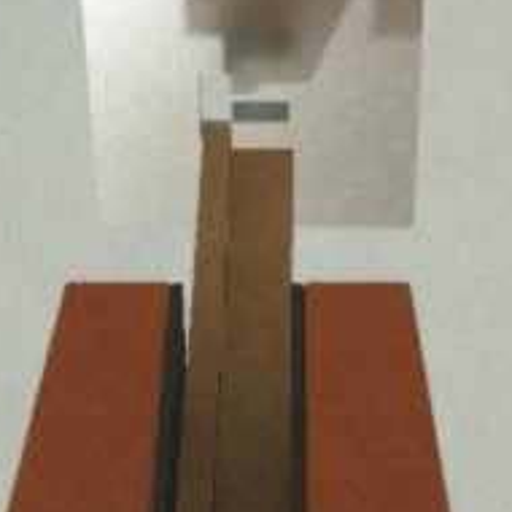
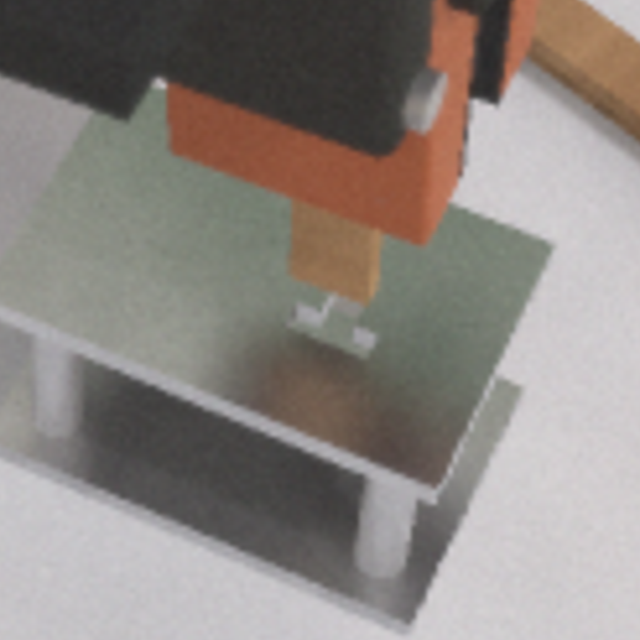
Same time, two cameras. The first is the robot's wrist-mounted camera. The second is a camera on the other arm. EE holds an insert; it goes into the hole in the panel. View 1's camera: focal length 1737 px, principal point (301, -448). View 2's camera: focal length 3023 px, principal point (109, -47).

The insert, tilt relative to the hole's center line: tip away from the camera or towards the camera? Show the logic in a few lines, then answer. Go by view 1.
If it were straight, the insert would be seen about 47° from end-on
It's seen about 44° from end-on
Its back end leans 47 - 44 = 3° towards the camera, so its tip points away from the camera
Final answer: Away
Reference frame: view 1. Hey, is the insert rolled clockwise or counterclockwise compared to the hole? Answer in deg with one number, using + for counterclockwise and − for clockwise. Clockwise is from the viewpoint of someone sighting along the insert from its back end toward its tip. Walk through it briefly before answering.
Across its tip, its midline runs from (204, 157) to (293, 157)
Matched to the hole, that would run from (204, 157) to (293, 157)
So it's rolled about 0°
Final answer: 0
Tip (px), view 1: (249, 157)
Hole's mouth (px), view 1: (244, 108)
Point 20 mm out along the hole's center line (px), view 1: (235, 297)
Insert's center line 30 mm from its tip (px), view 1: (237, 475)
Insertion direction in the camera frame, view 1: [0.01, -0.46, 0.89]
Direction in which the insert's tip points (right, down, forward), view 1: [0.00, -0.43, 0.90]
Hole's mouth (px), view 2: (342, 309)
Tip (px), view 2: (344, 262)
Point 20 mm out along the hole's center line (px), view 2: (360, 179)
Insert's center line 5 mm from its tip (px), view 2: (347, 229)
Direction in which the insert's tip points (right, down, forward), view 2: [0.02, 0.67, 0.75]
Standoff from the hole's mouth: 6.3 mm
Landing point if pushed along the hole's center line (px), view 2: (339, 301)
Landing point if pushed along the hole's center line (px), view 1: (251, 103)
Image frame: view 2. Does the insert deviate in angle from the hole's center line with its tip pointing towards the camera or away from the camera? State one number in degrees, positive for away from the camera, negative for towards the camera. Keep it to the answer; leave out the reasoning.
-1
